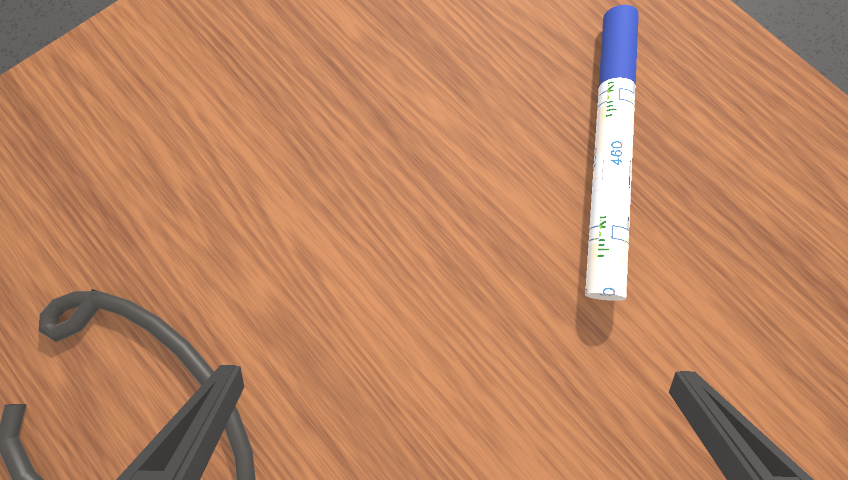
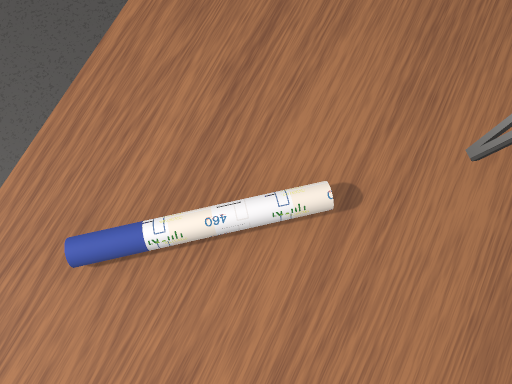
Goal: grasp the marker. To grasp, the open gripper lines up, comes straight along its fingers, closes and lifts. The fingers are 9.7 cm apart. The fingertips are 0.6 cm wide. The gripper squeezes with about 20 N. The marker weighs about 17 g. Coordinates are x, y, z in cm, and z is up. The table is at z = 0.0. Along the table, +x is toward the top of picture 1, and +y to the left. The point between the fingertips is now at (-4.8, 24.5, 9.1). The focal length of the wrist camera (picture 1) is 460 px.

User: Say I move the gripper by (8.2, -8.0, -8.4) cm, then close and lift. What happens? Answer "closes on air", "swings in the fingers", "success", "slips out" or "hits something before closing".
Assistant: success

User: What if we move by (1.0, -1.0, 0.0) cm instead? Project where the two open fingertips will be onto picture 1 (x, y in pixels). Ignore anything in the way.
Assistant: (288, 329) and (705, 335)

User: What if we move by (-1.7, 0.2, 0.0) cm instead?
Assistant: (223, 457) and (670, 461)

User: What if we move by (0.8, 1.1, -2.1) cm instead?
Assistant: (231, 342) and (584, 347)

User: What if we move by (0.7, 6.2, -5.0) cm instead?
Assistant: (110, 347) and (404, 351)
